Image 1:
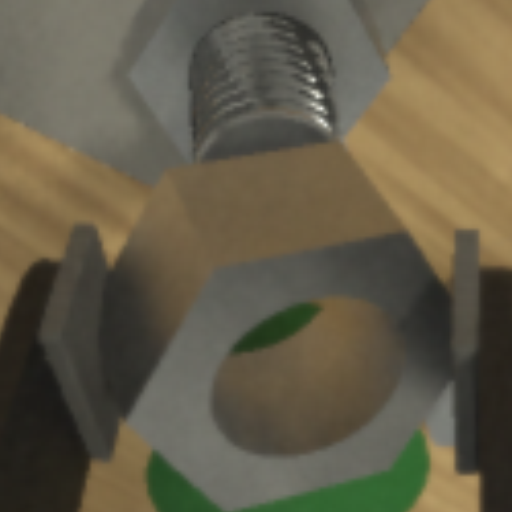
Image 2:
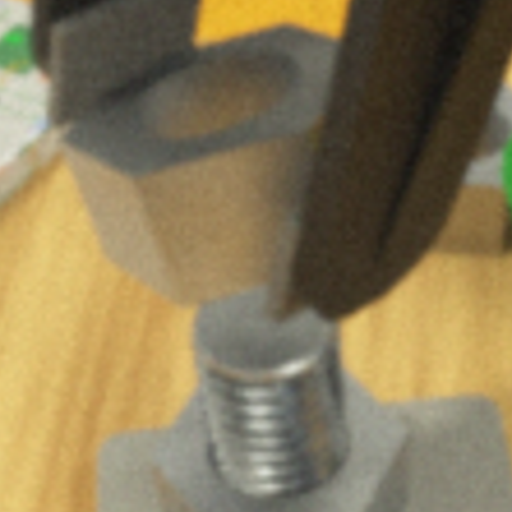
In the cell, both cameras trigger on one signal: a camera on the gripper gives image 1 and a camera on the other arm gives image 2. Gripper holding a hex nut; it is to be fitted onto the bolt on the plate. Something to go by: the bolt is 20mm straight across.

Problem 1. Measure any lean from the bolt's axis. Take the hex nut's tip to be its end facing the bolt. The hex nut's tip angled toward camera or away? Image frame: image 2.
toward
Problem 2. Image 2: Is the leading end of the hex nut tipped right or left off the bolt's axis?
right
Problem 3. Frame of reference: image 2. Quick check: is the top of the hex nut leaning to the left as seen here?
Yes.
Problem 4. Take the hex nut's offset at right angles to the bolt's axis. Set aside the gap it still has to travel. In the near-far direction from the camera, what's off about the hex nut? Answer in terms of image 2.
It's too near the camera.
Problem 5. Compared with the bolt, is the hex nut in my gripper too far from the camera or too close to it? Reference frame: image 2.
It's too close to the camera.
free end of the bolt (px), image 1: (271, 179)
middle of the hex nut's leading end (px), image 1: (254, 279)
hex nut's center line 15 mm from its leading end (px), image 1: (303, 368)
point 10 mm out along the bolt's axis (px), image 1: (276, 230)
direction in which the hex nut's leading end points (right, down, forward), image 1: [-0.46, -0.45, 0.77]
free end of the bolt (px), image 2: (264, 320)
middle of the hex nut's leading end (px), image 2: (256, 218)
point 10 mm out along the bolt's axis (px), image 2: (257, 263)
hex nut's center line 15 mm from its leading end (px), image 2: (220, 108)
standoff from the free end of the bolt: 20.2 mm
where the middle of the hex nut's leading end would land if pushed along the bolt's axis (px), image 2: (270, 338)
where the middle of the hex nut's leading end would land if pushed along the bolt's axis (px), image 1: (245, 171)
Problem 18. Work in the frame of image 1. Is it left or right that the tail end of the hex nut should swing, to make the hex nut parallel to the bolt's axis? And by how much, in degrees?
left, 15°
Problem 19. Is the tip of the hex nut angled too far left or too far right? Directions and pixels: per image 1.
Too far left
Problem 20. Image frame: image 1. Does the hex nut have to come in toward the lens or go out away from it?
out
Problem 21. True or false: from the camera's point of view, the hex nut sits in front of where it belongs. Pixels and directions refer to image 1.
True
